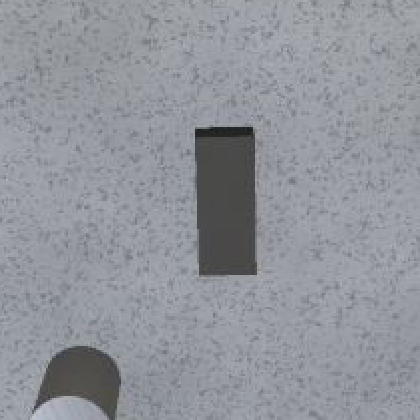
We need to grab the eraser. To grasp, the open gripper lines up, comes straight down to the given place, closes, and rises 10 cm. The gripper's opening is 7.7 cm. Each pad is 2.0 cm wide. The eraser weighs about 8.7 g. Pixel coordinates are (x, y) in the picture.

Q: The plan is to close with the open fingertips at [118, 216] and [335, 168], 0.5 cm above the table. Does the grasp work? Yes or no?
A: Yes
